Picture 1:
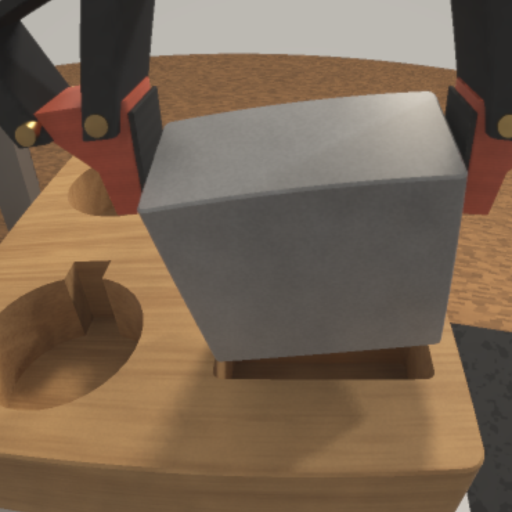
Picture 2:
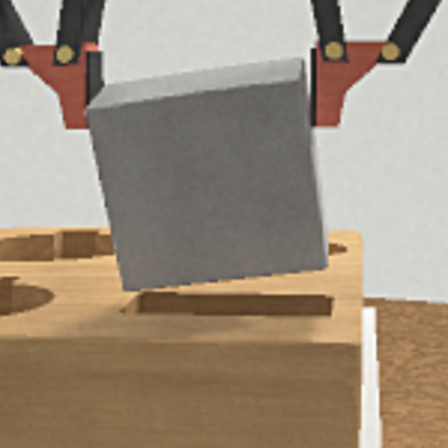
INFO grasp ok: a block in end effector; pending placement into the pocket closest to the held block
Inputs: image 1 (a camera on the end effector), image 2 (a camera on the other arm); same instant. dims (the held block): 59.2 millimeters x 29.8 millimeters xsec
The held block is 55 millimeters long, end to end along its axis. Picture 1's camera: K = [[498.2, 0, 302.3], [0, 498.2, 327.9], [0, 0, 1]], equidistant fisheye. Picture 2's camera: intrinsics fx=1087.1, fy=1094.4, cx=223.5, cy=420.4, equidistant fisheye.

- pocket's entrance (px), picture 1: (323, 337)
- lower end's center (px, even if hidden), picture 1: (324, 307)
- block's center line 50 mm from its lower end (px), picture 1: (299, 158)
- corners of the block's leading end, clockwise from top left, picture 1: (225, 276), (422, 258), (439, 343), (217, 361)
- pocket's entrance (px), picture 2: (229, 303)
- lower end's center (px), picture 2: (228, 261)
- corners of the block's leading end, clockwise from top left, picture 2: (141, 255), (327, 233), (326, 269), (124, 292)
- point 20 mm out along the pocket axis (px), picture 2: (229, 237)
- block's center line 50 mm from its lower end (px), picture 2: (200, 96)
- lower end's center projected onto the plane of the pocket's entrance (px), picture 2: (228, 304)
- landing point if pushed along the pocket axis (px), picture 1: (323, 340)

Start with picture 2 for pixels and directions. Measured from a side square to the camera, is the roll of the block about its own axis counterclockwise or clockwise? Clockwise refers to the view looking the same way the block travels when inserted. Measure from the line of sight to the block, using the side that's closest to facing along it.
clockwise

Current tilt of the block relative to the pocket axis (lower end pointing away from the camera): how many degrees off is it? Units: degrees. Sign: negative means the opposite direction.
12

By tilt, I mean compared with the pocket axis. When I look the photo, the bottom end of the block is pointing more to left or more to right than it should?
right

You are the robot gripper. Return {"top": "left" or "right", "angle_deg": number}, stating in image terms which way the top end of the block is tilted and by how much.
{"top": "left", "angle_deg": 9}

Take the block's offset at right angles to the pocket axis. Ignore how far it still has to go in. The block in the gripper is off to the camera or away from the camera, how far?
To the camera, 1.2 mm.

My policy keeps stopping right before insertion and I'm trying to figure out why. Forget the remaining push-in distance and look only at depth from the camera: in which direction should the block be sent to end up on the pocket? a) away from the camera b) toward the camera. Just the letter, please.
a
